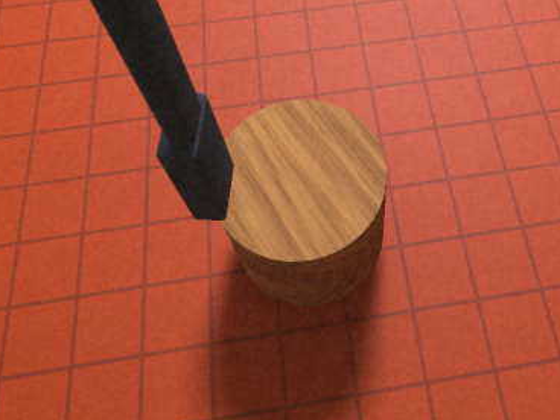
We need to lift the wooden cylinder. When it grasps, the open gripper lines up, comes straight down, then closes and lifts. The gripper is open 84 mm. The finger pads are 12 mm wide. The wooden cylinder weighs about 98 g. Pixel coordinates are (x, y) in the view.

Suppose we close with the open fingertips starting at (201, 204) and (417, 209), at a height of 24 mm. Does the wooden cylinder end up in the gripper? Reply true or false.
true
